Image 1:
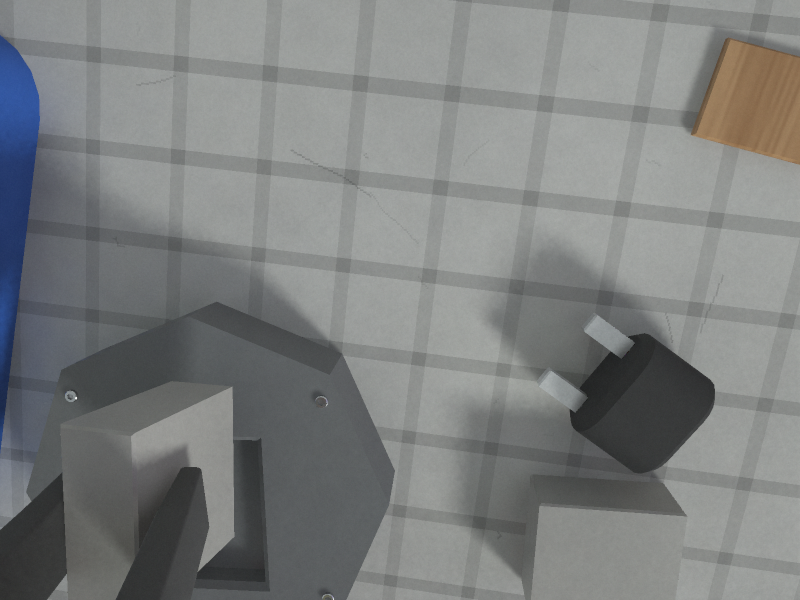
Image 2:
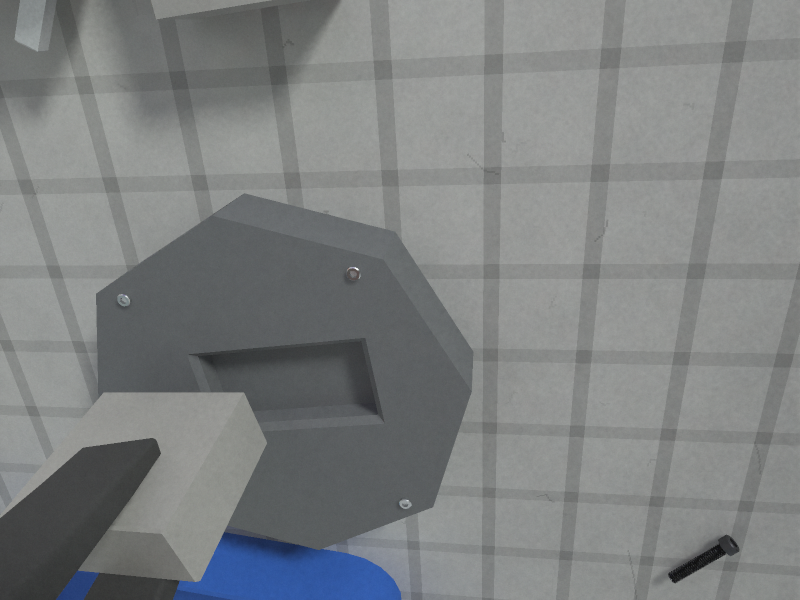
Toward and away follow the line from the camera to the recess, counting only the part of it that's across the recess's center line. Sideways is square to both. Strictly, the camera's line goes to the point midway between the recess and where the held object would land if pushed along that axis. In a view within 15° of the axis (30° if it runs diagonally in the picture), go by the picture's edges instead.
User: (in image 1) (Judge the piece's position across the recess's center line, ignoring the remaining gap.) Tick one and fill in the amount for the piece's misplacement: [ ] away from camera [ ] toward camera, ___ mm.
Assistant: Toward camera, 21.8 mm
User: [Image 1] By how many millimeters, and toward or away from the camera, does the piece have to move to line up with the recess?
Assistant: 21.8 mm away from the camera.
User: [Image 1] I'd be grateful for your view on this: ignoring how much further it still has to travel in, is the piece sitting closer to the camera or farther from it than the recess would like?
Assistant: closer
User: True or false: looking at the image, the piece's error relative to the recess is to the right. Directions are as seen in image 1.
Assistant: False
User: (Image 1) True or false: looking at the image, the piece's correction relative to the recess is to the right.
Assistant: True
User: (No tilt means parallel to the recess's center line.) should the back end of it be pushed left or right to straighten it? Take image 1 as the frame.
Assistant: right
